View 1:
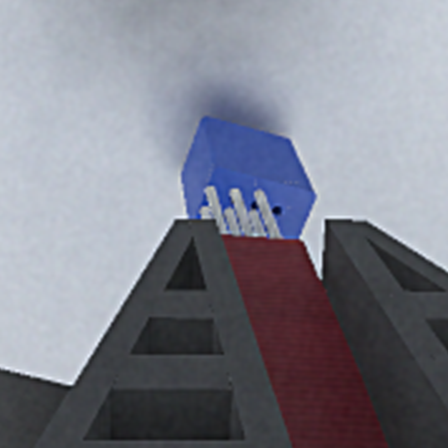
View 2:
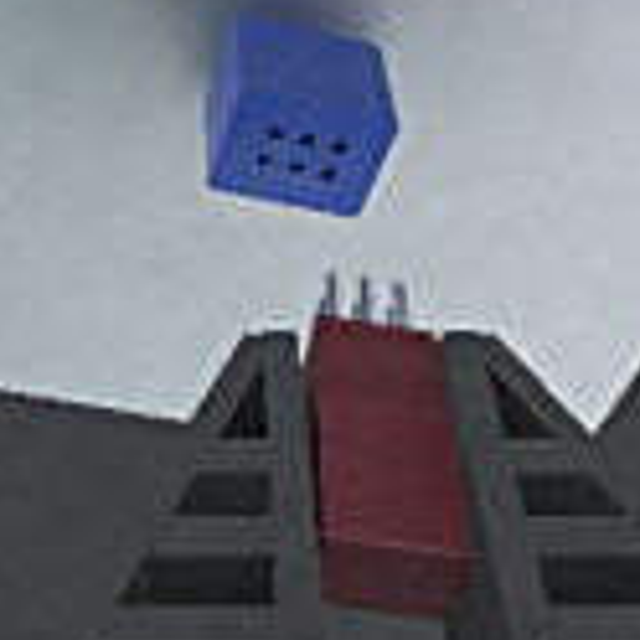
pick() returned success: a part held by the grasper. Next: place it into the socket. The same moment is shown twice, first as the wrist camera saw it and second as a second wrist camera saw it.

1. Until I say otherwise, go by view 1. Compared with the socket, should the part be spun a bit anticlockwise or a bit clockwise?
clockwise

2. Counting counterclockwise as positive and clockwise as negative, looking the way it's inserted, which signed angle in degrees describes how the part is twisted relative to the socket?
7.1°

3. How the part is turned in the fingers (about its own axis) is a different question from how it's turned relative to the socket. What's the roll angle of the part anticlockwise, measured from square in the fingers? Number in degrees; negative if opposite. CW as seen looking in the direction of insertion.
-8.7

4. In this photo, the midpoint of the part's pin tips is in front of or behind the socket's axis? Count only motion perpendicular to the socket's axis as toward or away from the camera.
In front

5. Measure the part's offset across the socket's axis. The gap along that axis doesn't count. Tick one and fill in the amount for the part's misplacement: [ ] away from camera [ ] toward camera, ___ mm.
Toward camera, 11.5 mm

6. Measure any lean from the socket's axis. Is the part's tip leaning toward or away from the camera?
It's leaning toward the camera.

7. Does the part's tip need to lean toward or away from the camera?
It needs to lean away from the camera.

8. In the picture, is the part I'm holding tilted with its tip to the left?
Yes

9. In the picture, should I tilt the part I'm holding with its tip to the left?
No
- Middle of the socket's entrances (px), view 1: (252, 215)
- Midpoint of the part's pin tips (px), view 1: (231, 201)
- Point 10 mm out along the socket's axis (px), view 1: (268, 265)
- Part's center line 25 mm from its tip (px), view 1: (294, 395)
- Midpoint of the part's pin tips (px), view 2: (361, 294)
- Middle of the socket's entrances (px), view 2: (302, 155)
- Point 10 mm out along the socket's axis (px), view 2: (310, 219)
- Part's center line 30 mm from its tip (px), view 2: (380, 520)
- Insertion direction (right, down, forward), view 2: [-0.02, -0.60, 0.80]
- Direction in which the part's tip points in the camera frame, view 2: [0.06, -0.51, 0.86]
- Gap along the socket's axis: 9.8 mm
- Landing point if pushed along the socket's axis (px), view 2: (350, 230)
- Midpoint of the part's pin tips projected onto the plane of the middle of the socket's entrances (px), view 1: (220, 157)
